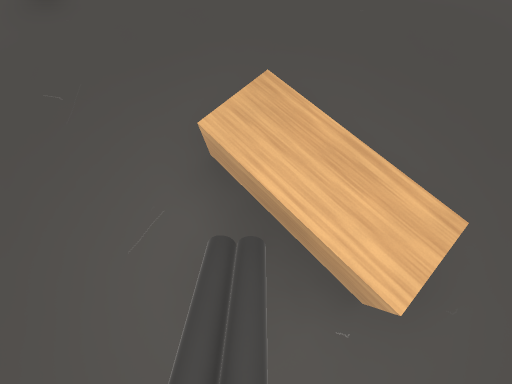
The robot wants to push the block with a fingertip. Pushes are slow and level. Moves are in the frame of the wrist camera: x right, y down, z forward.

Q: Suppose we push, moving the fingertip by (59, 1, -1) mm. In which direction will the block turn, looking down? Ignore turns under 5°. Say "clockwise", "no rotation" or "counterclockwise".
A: counterclockwise
